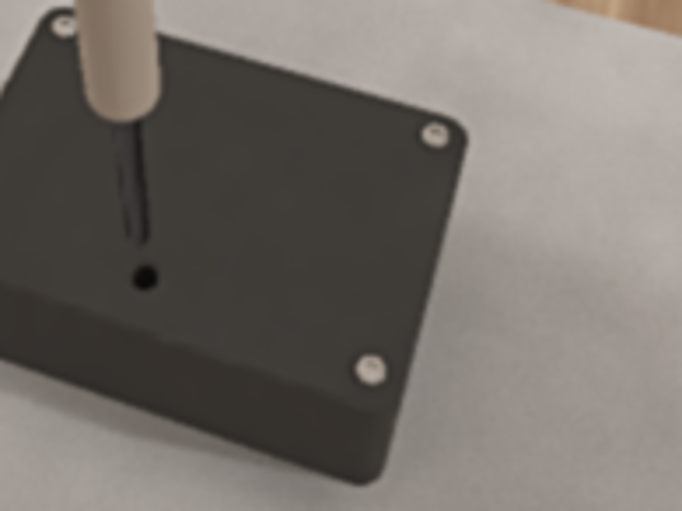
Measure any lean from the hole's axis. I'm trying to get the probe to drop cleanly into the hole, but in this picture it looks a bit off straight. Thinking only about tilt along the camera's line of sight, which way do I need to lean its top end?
Away from the camera
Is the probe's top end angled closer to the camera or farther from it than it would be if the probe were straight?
It's angled closer to the camera.
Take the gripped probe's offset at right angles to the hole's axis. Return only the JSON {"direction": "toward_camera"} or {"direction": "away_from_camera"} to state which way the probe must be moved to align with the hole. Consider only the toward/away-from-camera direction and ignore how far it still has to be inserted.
{"direction": "away_from_camera"}
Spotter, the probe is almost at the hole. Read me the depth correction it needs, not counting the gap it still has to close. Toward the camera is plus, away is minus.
-10.9 mm
